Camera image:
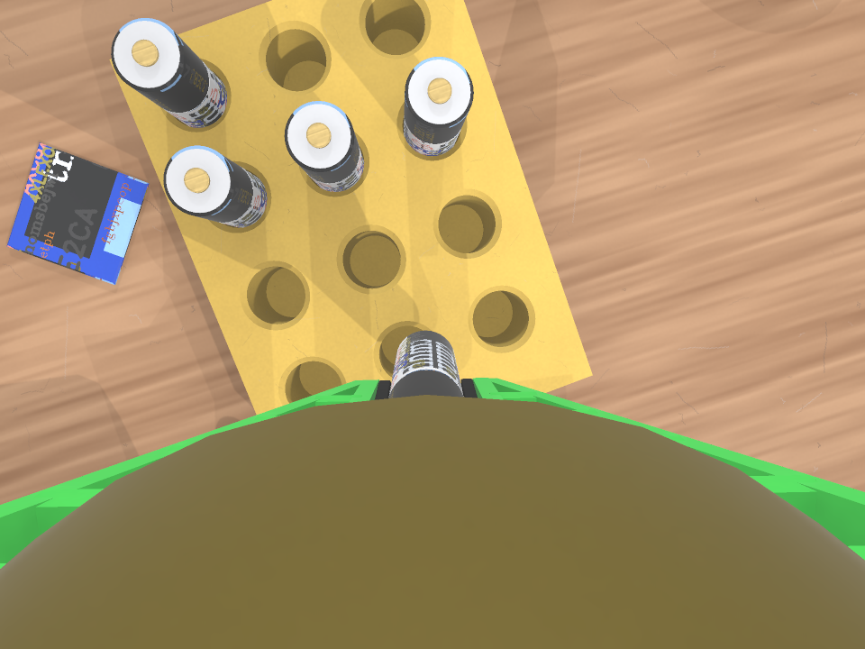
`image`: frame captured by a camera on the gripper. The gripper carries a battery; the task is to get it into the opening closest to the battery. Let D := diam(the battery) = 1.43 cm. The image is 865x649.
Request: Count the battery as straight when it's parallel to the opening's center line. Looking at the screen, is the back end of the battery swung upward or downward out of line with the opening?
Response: downward
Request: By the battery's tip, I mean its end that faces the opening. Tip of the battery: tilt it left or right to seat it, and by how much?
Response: Left by 2°
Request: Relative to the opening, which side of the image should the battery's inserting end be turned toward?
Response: Left
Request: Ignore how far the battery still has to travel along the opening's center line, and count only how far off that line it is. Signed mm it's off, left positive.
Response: -4.2 mm
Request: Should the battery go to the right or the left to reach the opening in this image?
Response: The left
